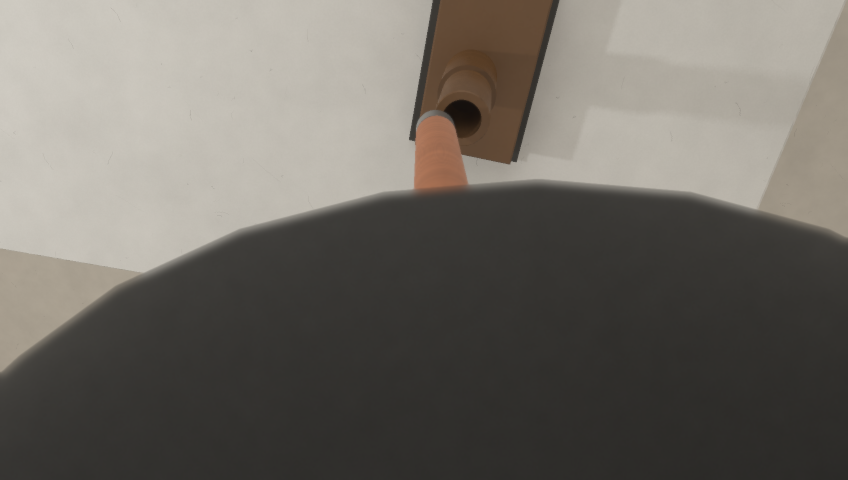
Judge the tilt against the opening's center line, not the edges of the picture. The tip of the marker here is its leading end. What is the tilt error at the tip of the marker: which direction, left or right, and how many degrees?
Left, 5°
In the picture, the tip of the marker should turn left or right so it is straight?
right
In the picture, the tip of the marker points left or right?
left
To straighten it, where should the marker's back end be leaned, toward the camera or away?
It should be leaned away from the camera.
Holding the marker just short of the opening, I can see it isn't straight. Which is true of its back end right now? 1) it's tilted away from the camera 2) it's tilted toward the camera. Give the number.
2
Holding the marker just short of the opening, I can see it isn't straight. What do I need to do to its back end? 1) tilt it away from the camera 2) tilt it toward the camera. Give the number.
1
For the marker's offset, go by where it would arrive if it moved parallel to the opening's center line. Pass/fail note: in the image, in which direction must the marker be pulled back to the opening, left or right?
Right
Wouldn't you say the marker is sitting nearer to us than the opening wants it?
No
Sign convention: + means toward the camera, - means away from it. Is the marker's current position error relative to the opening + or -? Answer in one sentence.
The error is -.
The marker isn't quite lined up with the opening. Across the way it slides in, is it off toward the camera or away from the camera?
away
